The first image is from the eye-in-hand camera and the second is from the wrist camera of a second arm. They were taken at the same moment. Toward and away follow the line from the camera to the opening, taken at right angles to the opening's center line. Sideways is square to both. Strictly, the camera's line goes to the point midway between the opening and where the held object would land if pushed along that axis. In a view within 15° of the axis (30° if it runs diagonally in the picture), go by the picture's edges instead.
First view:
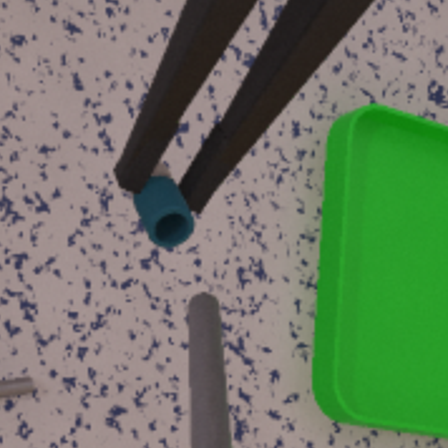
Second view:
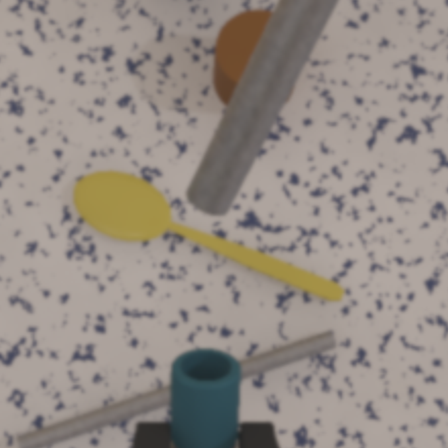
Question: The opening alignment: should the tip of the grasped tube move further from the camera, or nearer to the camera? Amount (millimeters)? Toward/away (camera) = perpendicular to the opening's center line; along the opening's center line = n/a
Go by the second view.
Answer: nearer, 2.0 mm

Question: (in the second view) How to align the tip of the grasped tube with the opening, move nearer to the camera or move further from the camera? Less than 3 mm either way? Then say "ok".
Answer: ok

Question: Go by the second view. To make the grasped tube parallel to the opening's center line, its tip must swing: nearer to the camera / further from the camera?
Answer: nearer
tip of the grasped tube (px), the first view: (203,307)
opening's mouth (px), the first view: (171,228)
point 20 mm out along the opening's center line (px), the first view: (195,276)
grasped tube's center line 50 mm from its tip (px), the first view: (209,403)
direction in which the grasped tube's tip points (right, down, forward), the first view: [-0.02, -0.42, 0.91]
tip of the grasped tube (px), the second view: (207,201)
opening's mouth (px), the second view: (206,366)
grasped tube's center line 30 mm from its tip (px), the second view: (293,30)
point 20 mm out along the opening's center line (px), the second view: (208,260)
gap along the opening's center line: 29.3 mm
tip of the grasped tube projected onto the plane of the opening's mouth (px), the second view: (203,359)
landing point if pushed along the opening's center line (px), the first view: (169,235)
